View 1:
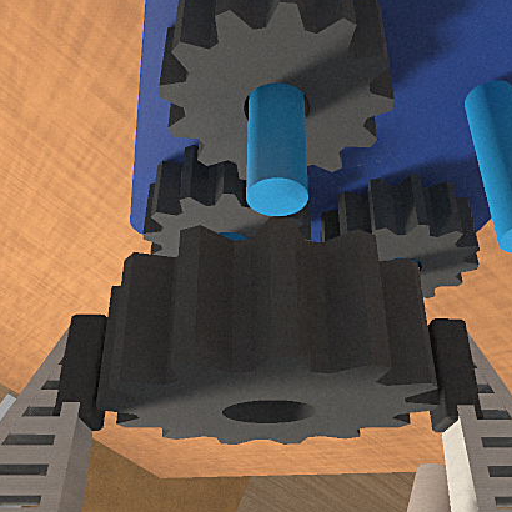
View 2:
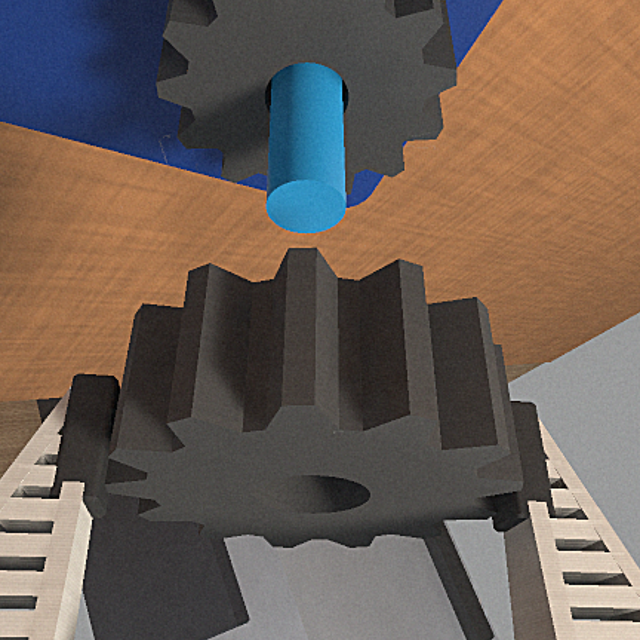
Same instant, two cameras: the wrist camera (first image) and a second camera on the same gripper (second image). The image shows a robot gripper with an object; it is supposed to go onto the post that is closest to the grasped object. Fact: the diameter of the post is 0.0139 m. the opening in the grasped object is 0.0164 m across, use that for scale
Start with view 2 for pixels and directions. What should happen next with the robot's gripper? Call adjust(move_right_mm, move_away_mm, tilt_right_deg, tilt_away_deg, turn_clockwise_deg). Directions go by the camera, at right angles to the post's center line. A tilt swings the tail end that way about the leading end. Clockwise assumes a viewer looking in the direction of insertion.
adjust(-1.4, -4.7, 1, 2, 0)
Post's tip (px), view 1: [277, 197]
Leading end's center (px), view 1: [268, 301]
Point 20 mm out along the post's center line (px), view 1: [277, 275]
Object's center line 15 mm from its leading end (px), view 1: [269, 377]
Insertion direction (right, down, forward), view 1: [0.00, -0.86, 0.50]
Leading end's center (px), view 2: [314, 364]
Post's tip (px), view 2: [306, 208]
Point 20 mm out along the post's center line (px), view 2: [305, 305]
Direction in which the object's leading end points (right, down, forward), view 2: [0.01, -0.85, 0.53]
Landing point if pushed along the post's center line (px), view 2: [314, 225]
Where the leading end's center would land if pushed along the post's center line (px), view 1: [268, 185]
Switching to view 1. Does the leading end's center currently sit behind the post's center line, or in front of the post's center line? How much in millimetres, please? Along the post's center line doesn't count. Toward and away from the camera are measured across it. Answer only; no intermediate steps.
4.5 mm in front
